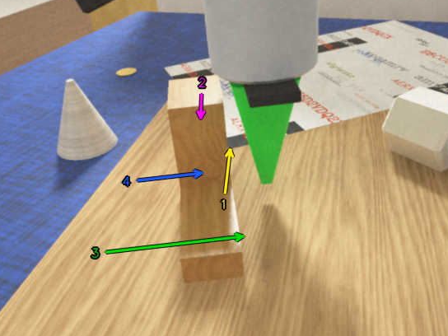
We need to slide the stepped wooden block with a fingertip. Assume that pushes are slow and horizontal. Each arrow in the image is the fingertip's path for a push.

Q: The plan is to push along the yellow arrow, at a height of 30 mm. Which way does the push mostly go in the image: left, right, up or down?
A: up

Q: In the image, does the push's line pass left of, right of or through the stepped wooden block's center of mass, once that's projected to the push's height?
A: Right of it

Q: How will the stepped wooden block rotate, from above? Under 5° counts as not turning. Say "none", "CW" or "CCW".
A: CCW
